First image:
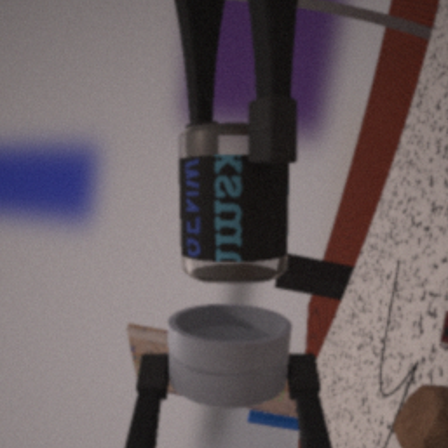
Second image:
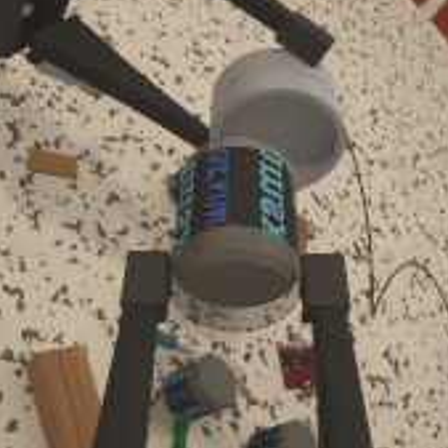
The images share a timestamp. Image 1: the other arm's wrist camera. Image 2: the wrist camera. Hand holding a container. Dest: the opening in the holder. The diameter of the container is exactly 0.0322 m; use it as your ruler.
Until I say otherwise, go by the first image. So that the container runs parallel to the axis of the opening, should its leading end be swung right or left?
Left
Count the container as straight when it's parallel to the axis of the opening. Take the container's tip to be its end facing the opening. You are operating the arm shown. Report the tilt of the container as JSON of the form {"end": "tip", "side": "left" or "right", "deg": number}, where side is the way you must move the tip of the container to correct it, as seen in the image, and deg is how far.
{"end": "tip", "side": "left", "deg": 2}
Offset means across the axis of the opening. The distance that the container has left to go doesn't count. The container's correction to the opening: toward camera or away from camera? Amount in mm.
Away from camera, 14.3 mm.
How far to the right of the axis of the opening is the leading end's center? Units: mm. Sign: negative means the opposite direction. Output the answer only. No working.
0.7
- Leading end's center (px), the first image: (234, 272)
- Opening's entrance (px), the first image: (230, 321)
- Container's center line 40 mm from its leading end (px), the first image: (233, 142)
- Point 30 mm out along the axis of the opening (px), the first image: (233, 237)
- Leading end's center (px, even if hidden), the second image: (237, 175)
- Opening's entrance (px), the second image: (277, 144)
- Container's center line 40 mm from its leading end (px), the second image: (235, 286)
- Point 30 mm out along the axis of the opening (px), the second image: (281, 214)
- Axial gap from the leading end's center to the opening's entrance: 20.7 mm
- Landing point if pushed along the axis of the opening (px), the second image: (237, 129)
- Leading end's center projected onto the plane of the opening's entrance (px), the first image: (231, 335)
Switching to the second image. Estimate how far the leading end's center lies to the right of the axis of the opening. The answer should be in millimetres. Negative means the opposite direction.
-12.6
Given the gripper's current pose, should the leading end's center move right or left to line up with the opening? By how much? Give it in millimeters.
Right, 12.6 mm
